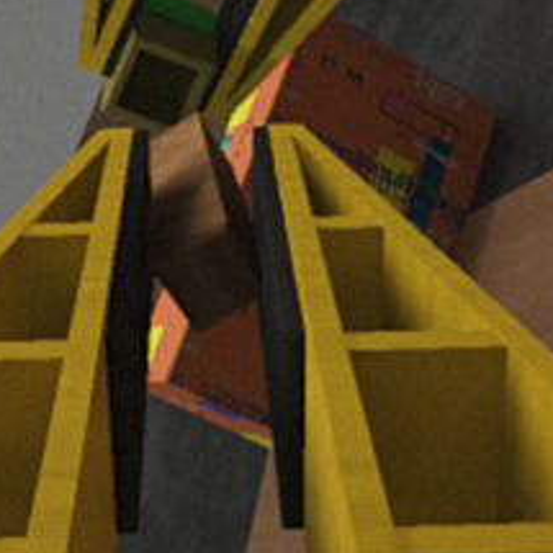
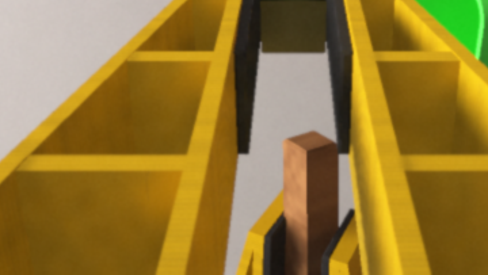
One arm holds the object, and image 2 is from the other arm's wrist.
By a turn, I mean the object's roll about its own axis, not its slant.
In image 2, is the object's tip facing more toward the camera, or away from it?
Toward

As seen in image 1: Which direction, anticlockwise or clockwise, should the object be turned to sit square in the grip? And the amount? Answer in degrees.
Clockwise, 31 degrees
